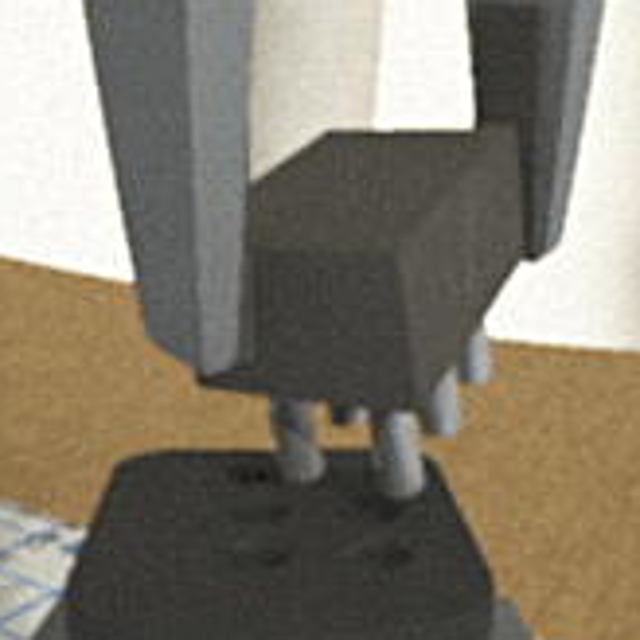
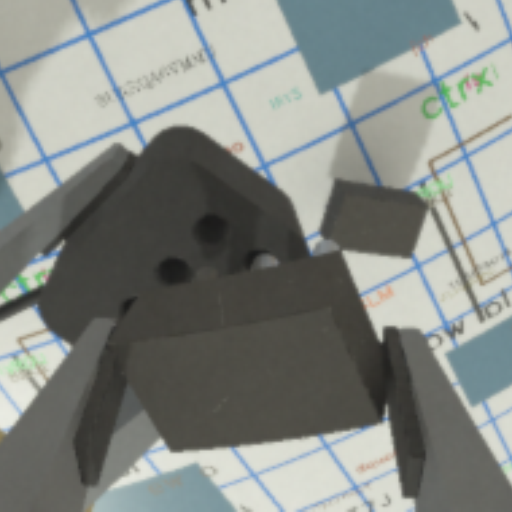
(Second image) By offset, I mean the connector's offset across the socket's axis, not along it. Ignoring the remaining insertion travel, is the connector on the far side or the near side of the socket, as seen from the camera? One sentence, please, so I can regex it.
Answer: It is on the near side.

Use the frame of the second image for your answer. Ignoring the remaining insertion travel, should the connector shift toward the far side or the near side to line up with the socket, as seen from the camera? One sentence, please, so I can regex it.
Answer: It should shift toward the far side.

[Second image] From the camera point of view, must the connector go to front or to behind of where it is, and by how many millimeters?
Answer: To behind, 2 mm

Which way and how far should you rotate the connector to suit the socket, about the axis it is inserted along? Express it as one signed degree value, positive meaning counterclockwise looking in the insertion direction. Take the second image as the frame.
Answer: +30°

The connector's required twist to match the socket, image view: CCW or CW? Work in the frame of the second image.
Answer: CCW

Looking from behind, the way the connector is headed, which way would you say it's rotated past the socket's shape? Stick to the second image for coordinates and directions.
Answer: Clockwise.

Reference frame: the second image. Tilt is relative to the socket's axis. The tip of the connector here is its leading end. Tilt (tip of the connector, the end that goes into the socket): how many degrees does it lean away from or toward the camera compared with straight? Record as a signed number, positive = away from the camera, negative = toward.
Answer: -4°

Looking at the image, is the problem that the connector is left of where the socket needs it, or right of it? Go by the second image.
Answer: It's right of it.

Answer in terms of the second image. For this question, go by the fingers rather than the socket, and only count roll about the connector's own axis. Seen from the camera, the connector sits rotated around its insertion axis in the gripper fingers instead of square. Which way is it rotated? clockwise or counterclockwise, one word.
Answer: counterclockwise

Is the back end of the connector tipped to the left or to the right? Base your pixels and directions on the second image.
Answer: left

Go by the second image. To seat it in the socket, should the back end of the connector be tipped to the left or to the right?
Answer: right
